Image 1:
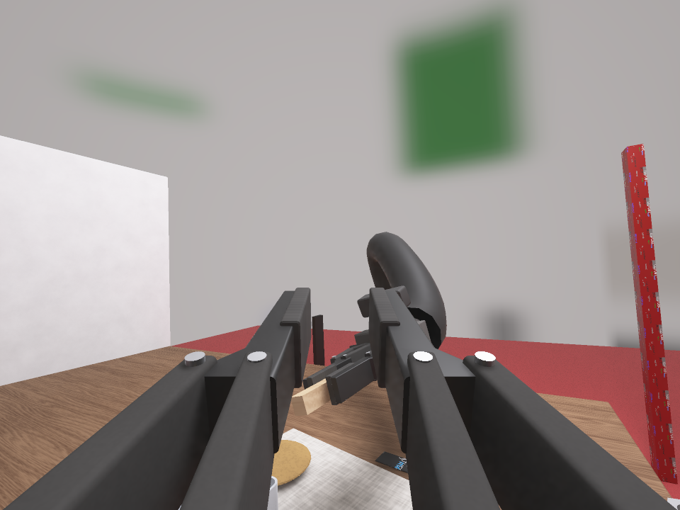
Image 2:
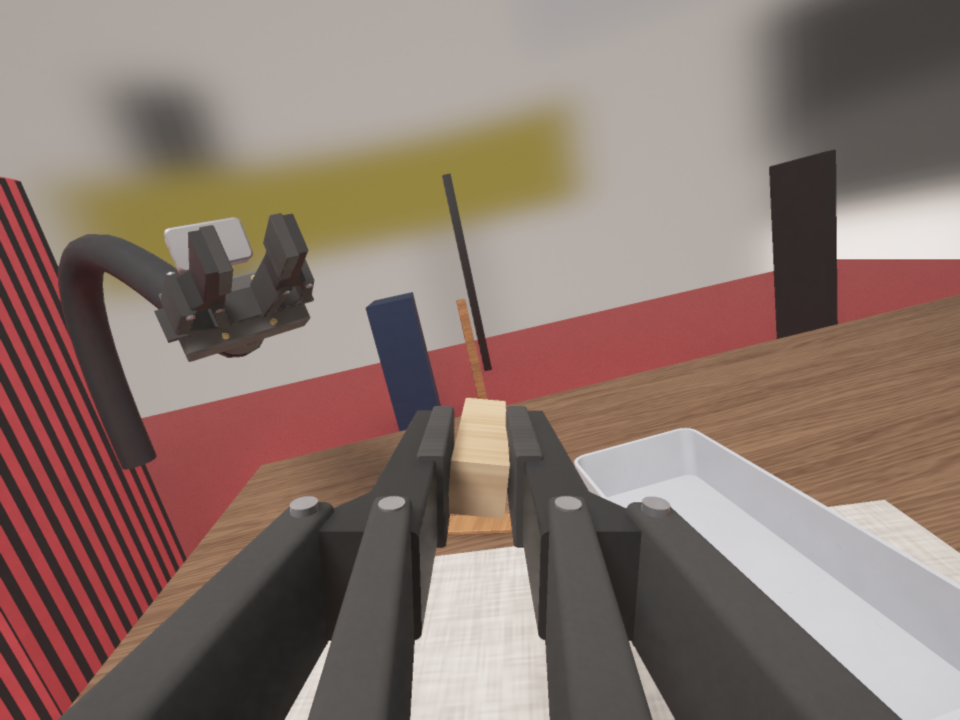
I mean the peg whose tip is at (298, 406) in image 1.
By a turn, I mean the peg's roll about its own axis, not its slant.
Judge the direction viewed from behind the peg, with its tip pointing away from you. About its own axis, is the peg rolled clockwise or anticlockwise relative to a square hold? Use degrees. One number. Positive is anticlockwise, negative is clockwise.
-4.8
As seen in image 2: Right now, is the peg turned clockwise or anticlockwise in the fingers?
clockwise
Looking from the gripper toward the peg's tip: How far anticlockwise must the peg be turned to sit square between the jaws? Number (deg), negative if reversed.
4.8
